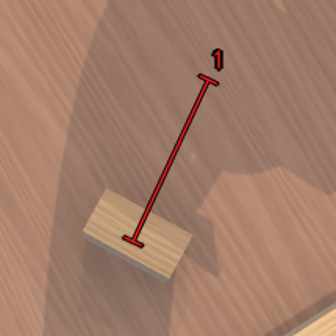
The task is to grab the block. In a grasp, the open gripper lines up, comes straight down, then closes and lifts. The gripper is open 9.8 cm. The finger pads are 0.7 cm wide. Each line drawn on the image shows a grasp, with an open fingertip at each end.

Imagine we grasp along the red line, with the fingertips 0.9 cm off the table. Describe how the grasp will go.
A finger hits the block on the way in.
